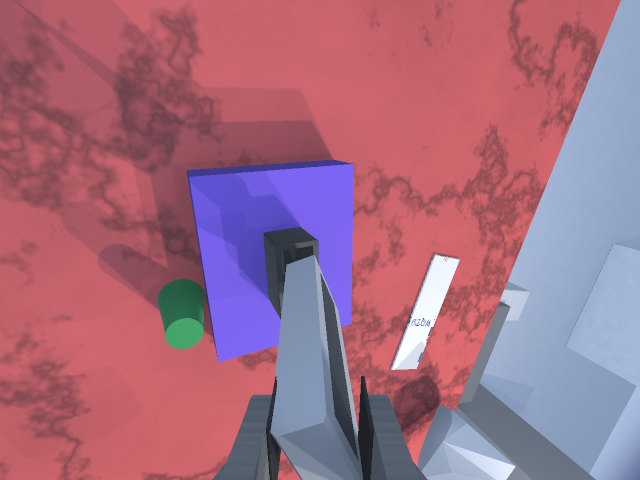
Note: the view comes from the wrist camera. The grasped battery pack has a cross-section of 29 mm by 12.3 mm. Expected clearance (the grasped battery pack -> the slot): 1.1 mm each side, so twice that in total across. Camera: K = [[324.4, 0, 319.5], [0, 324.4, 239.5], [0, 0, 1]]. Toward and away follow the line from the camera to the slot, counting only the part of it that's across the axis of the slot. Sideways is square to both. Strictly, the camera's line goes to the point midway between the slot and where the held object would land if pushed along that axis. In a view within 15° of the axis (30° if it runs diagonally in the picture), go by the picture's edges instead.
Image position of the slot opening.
(299, 280)
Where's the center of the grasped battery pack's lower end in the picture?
(313, 287)
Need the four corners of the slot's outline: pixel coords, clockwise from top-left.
(281, 251), (313, 245), (314, 307), (285, 314)
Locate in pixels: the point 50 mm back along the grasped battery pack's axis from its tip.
(318, 378)
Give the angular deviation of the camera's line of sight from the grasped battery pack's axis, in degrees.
31 degrees
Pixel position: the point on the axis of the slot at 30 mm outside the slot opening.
(327, 314)
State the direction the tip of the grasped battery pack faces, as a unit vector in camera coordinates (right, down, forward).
[-0.05, -0.39, 0.92]
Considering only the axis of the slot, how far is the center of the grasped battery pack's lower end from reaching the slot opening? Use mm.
8.4 mm
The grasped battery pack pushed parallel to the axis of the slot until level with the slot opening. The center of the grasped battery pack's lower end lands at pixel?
(305, 278)
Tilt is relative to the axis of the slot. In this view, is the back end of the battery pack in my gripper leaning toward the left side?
Yes
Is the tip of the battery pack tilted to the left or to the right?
The tip is tilted to the right.
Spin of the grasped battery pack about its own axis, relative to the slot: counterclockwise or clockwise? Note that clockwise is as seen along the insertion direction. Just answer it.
Counterclockwise
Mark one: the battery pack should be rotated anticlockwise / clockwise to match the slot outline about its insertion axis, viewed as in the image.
clockwise
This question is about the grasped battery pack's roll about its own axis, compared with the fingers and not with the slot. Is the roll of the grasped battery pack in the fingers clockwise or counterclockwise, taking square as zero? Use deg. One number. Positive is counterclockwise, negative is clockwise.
21
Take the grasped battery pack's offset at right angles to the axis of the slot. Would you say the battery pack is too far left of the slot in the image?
No
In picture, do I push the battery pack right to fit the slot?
No
